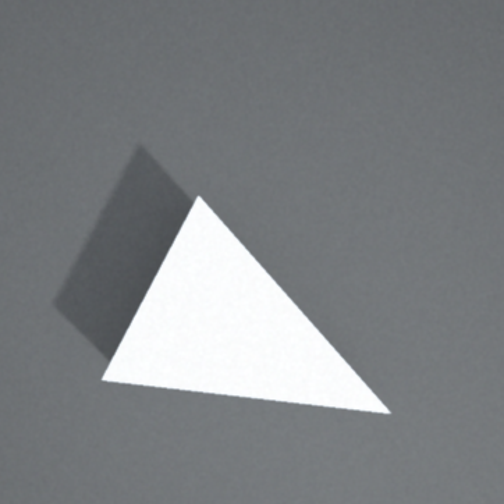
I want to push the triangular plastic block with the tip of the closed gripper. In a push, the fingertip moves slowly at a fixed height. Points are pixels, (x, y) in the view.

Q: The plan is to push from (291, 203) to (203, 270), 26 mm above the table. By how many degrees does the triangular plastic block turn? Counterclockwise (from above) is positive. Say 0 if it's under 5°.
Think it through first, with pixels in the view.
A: In the view, it goes mostly left.
The center of mass is at (227, 325).
The push's line passes above the center of mass.
Pushing left, above the center of mass, turns it counterclockwise.
Answer: 31
